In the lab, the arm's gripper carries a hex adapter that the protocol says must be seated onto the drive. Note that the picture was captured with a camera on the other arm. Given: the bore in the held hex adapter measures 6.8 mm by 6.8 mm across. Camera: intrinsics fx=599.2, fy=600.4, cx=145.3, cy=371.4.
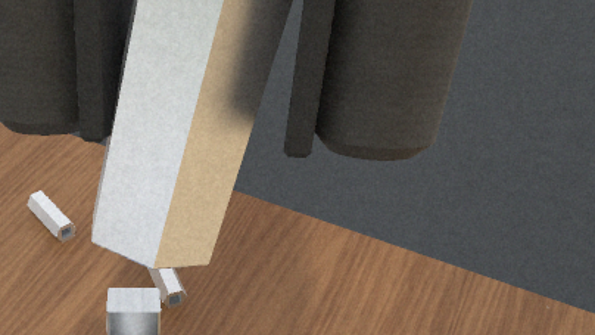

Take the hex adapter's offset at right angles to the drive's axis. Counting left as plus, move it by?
1.7 mm

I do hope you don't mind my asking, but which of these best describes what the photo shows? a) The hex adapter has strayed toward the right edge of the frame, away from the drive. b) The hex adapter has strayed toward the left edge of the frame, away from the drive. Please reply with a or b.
a

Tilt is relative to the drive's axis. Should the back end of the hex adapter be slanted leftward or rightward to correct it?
It should be slanted leftward.

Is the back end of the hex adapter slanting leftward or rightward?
It slants rightward.
